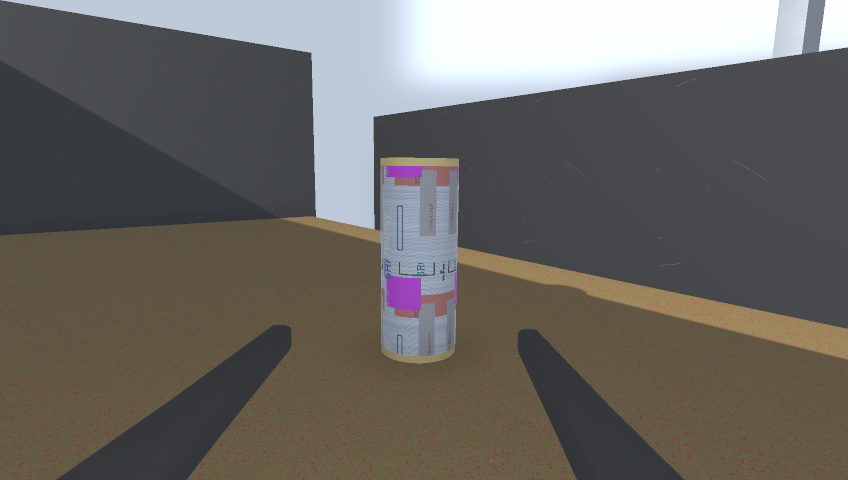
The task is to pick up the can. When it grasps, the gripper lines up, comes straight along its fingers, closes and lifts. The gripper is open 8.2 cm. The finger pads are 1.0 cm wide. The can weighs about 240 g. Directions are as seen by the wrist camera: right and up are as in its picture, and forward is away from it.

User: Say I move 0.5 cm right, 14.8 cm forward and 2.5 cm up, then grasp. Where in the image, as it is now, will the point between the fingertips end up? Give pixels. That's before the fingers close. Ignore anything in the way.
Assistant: (421, 256)

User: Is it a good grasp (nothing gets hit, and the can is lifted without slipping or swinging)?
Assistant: Yes

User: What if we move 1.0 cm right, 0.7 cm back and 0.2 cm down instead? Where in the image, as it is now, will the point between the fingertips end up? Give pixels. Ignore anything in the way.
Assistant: (432, 350)

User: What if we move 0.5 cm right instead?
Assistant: (417, 338)

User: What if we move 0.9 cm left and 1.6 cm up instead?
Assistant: (379, 294)
